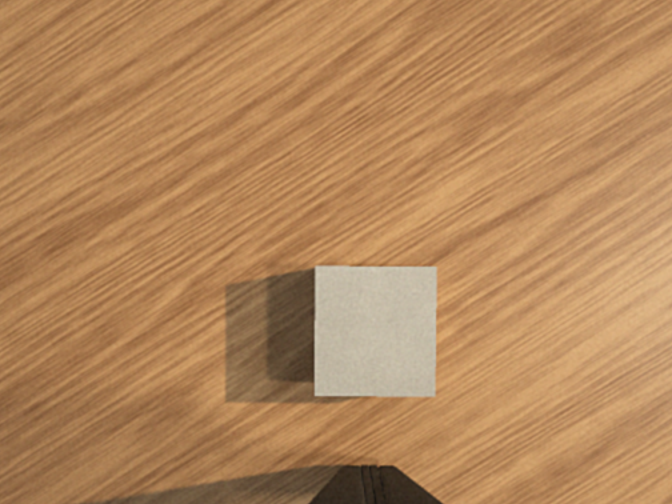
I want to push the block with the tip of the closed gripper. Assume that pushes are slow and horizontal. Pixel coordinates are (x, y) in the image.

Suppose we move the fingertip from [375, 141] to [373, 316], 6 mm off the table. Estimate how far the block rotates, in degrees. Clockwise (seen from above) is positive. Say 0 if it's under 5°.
0
